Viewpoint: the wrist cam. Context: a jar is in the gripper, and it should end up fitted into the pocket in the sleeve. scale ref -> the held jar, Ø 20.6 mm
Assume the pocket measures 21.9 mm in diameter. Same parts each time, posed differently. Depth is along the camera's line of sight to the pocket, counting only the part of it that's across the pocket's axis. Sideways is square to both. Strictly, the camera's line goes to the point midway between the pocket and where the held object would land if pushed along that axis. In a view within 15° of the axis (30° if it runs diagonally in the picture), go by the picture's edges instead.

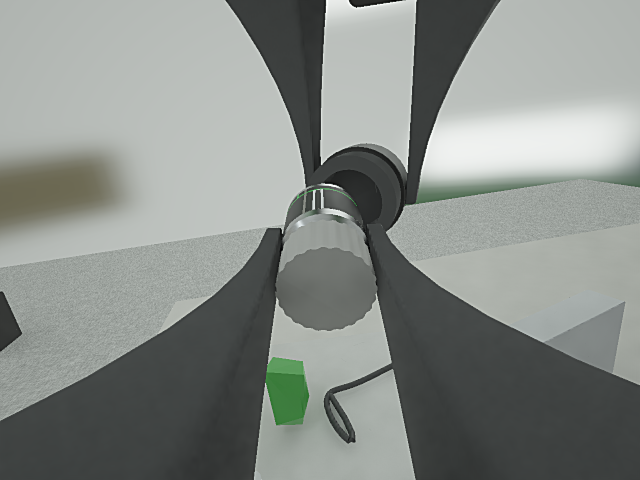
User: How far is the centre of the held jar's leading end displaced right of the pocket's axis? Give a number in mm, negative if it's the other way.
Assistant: -3.0
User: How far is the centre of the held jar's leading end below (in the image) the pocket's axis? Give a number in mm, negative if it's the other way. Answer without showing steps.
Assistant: -0.3
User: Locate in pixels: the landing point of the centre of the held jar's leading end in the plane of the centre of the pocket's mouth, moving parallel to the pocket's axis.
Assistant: (340, 201)

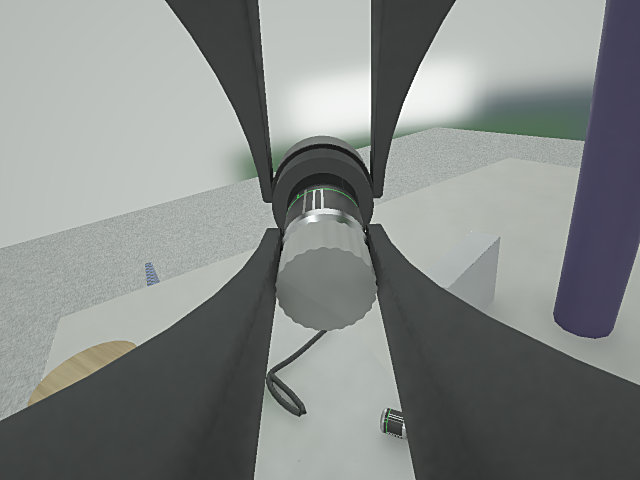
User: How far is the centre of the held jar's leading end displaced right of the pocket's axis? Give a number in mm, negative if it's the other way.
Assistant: 0.0
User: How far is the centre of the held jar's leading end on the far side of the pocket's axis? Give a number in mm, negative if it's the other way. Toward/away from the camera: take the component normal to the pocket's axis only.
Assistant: 0.0
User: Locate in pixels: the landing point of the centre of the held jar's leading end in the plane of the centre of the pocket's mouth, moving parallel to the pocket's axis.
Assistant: (323, 208)

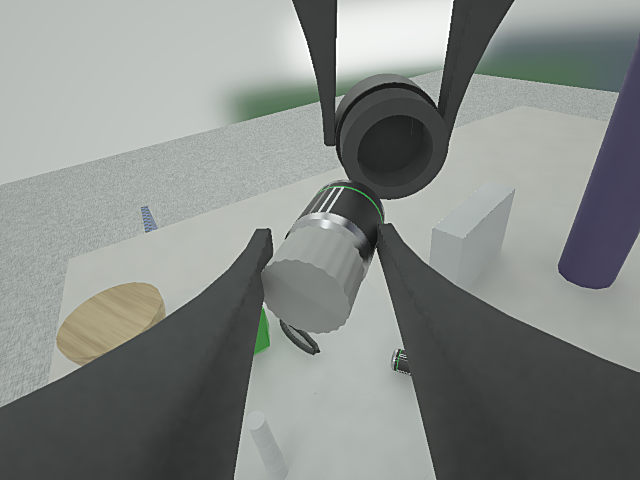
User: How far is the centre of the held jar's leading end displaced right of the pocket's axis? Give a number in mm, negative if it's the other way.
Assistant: -16.8
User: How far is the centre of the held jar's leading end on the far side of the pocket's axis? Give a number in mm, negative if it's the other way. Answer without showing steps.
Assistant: 6.5
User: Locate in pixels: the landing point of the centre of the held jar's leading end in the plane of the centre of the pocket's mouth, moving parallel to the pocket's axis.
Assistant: (346, 190)

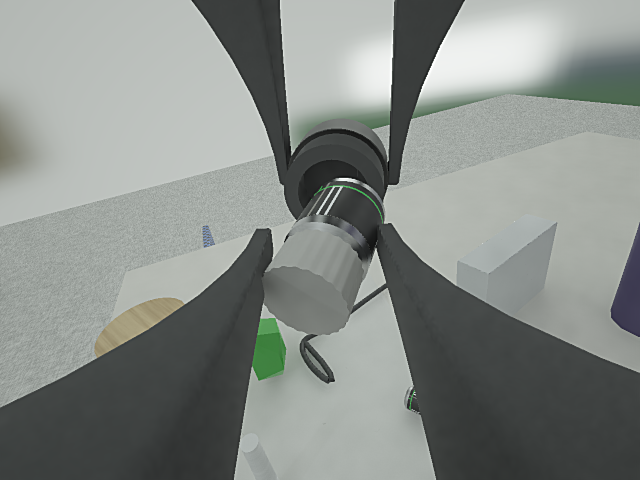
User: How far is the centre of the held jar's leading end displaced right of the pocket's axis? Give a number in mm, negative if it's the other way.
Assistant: 5.7
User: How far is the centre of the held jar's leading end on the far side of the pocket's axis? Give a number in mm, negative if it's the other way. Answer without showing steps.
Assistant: -1.3
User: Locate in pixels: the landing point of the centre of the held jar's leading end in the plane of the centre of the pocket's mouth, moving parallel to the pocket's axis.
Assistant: (352, 194)

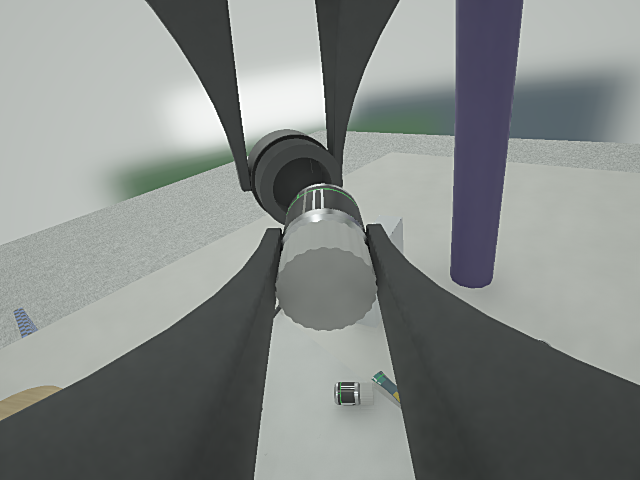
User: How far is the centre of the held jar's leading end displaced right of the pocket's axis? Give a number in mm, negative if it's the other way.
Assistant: -2.0
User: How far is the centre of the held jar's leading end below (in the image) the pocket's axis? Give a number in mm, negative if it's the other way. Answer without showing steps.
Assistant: -0.2
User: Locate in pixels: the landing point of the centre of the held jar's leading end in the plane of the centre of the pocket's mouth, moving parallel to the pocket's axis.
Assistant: (297, 188)

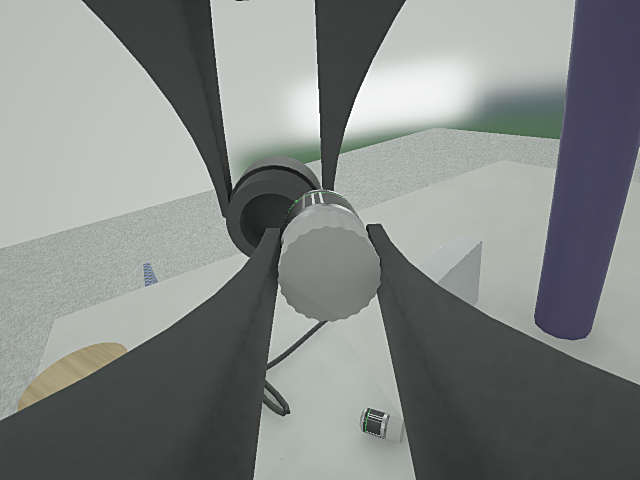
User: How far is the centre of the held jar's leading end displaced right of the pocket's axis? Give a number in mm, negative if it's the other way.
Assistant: 14.6
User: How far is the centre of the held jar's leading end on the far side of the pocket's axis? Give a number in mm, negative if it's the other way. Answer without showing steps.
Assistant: -8.5
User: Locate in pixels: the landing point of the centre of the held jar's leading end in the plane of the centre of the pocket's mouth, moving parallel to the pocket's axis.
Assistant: (320, 207)
